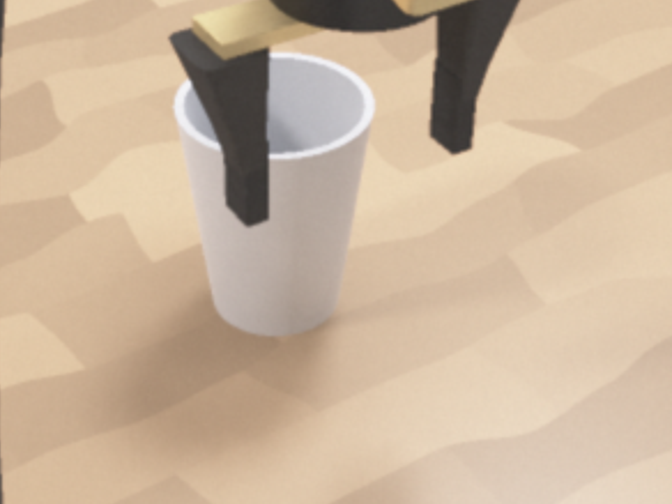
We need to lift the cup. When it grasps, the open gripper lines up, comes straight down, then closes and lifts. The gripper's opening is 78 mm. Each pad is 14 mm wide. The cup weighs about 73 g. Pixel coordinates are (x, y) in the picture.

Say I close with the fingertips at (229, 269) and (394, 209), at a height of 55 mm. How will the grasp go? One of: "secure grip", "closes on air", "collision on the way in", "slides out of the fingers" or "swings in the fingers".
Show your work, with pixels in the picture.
Way in: clear.
The fingers overlap it by 45 mm from their tips.
They meet a corner or a slope.
That's too steep for friction to hold.
Answer: slides out of the fingers
